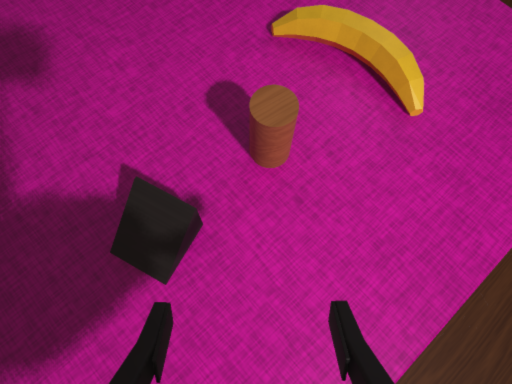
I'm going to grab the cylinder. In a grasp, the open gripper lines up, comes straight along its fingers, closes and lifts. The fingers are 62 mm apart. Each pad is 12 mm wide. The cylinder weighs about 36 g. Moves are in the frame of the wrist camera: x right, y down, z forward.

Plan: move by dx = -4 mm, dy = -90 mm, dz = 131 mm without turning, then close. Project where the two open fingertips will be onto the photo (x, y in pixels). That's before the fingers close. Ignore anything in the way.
(206, 134) and (289, 134)

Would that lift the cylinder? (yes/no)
no
